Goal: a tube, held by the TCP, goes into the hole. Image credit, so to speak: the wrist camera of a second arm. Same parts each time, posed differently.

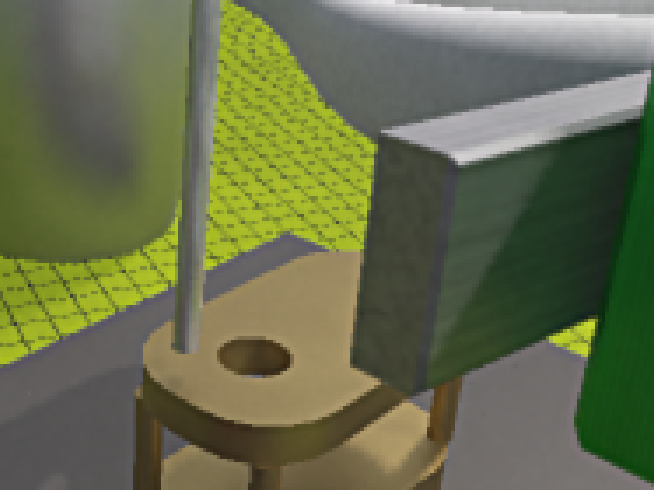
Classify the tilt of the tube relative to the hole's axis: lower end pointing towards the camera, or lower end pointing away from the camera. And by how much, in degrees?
5° towards

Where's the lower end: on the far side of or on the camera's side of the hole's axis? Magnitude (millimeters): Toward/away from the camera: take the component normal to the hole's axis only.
6 mm to the camera's side

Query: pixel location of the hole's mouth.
(254, 356)

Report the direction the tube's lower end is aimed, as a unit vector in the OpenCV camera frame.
[-0.04, 0.91, 0.42]

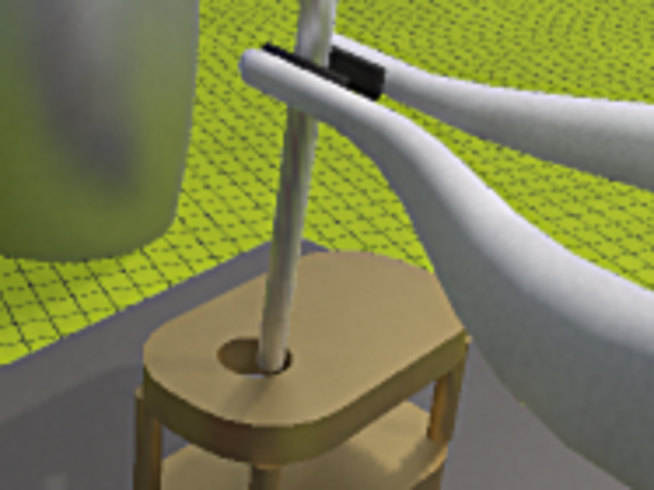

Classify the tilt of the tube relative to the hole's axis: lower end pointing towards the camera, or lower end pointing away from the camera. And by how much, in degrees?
20° away

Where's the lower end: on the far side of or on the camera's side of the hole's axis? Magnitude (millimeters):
2 mm to the camera's side

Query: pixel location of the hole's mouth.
(254, 356)

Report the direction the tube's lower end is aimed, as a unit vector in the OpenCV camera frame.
[-0.01, 0.64, 0.77]

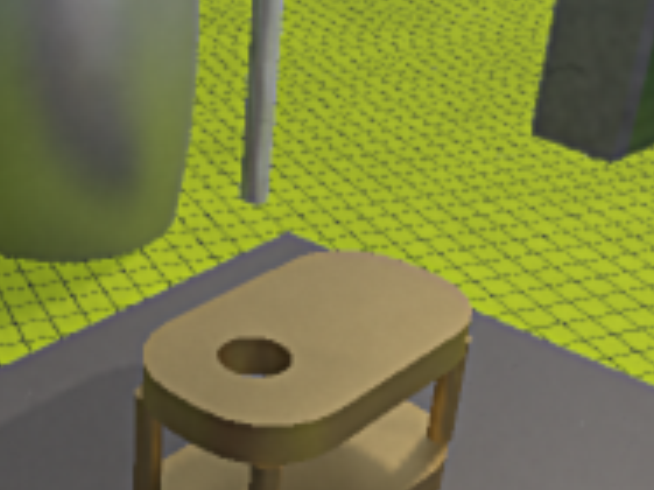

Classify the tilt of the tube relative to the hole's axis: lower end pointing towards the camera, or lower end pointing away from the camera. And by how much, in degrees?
0°

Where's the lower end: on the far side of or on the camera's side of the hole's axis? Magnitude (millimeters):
1 mm to the camera's side

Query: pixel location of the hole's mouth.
(254, 356)

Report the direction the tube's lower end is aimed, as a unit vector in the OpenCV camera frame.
[-0.02, 0.87, 0.50]

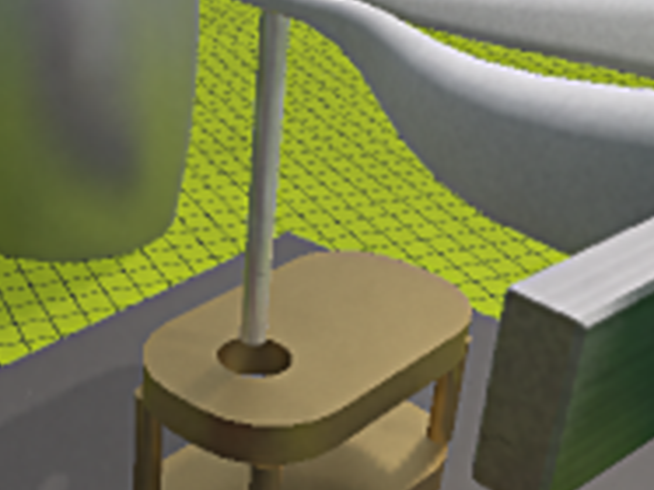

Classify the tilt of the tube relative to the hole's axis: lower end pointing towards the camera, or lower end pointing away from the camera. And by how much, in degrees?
0°

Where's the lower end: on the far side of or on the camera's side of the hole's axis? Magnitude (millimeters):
2 mm to the far side

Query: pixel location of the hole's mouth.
(254, 356)

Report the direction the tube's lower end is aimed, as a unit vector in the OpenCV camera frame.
[-0.02, 0.87, 0.50]

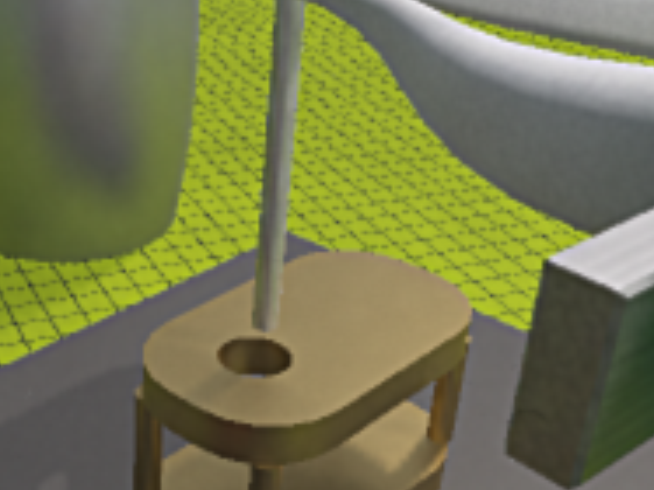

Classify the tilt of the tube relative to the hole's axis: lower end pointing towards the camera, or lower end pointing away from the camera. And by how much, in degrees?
0°

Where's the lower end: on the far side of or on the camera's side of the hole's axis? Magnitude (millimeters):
3 mm to the far side

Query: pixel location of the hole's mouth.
(254, 356)

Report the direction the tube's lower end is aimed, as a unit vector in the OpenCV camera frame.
[-0.02, 0.87, 0.50]

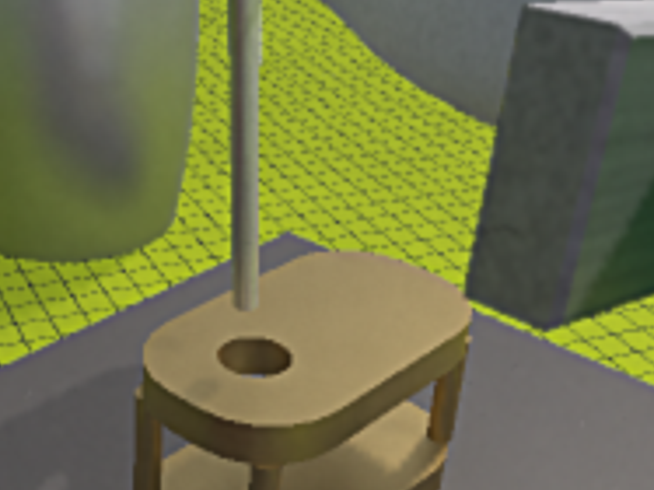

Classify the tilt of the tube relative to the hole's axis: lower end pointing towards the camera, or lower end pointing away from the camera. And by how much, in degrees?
8° away

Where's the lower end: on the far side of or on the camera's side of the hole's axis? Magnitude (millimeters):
1 mm to the camera's side

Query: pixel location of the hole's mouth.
(254, 356)

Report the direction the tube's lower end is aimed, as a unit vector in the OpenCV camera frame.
[0.05, 0.79, 0.61]

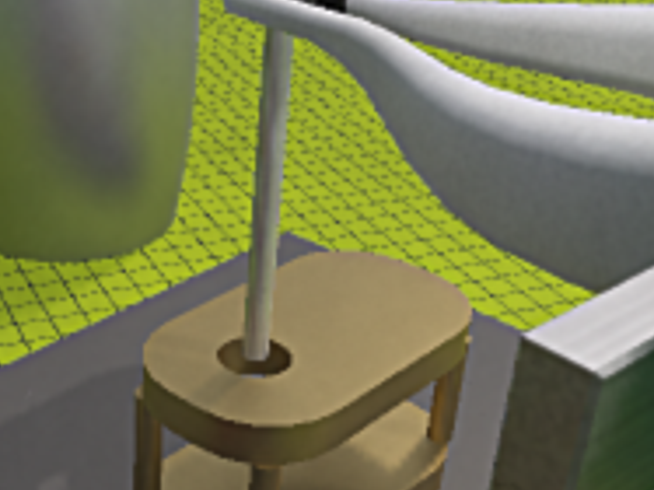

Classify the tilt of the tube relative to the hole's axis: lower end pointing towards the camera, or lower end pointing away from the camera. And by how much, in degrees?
0°

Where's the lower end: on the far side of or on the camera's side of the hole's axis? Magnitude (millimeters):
0 mm

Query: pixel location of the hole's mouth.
(254, 356)

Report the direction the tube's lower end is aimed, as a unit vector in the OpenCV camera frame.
[-0.02, 0.87, 0.50]
